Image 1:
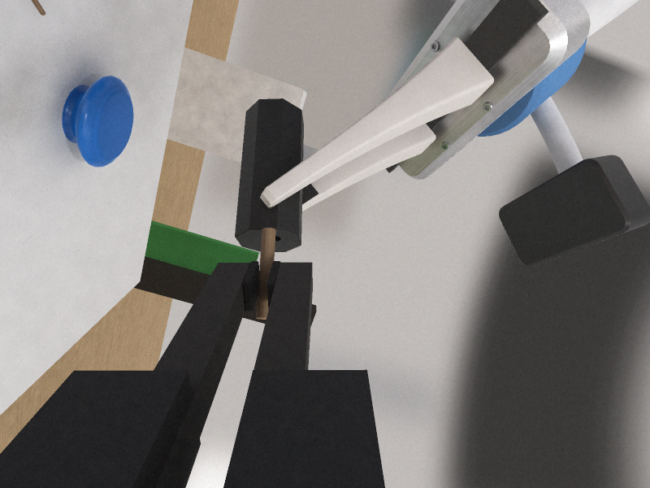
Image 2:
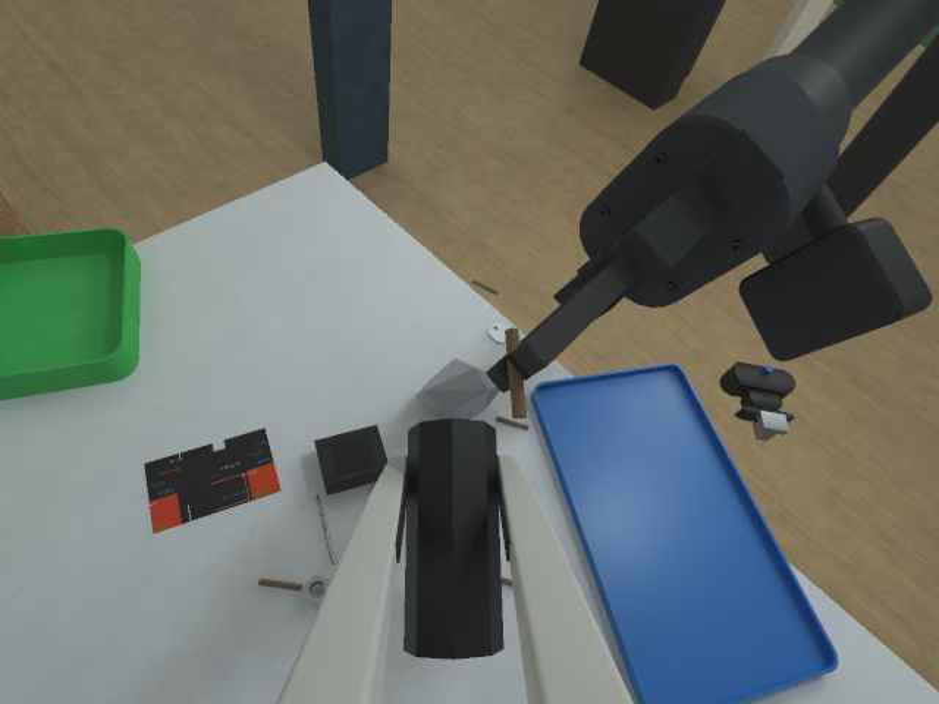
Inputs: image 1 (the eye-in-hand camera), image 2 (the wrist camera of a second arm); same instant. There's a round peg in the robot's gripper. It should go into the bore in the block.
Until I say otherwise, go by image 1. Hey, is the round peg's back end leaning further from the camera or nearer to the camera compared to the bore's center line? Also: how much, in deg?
Further, 2 degrees
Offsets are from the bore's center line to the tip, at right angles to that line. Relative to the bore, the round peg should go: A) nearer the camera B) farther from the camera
B
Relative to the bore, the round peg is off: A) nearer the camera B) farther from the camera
A
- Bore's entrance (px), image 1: (273, 238)
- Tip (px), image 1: (269, 230)
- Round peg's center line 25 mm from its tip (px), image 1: (264, 308)
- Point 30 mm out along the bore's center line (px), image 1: (269, 321)
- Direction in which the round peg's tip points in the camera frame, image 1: [0.01, -0.94, 0.33]
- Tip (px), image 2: (519, 417)
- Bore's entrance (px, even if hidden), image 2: (464, 427)
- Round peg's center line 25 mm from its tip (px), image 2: (512, 339)
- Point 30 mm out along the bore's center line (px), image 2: (463, 330)
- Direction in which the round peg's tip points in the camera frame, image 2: [0.05, 0.94, -0.34]
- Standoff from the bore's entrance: 4.1 mm
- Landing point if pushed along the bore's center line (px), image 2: (520, 430)
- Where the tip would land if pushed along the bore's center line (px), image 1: (269, 218)
